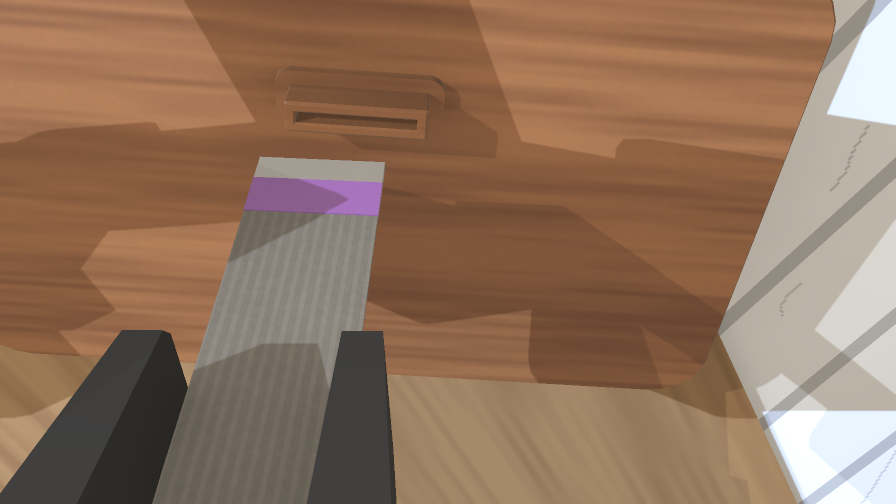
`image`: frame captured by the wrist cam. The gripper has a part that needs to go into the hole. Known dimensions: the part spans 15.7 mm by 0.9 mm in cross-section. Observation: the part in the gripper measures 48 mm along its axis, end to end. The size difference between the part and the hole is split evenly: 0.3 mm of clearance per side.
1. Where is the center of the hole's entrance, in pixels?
[356, 122]

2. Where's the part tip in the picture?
[322, 162]

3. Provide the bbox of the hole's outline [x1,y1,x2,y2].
[294, 112, 417, 131]

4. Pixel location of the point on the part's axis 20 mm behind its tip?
[297, 276]

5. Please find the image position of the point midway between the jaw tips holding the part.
[268, 382]

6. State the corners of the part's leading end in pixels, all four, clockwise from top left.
[260, 156], [384, 162], [385, 168], [260, 162]

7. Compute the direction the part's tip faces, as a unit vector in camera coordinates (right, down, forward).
[0.03, -0.69, 0.72]

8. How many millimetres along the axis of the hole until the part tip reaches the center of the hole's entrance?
9 mm

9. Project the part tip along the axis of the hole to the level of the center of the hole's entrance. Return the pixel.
[332, 123]

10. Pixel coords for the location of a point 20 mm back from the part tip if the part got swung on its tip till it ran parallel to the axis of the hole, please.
[298, 266]

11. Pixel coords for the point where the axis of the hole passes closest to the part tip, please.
[348, 161]

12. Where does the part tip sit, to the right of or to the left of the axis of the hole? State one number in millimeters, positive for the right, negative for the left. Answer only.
-3

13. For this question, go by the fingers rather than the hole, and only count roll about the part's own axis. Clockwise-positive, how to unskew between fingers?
-3°

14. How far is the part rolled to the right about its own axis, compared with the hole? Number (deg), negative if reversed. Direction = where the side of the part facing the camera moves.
-2

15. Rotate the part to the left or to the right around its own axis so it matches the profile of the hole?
Right

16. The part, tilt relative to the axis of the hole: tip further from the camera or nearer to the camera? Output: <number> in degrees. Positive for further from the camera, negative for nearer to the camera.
-4

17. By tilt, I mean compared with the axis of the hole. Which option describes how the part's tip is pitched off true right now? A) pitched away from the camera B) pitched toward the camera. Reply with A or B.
B

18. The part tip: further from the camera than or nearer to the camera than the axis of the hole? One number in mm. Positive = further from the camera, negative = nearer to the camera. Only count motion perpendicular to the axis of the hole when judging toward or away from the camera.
1

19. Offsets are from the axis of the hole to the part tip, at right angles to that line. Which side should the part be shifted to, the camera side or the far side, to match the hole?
The camera side, 1 mm.
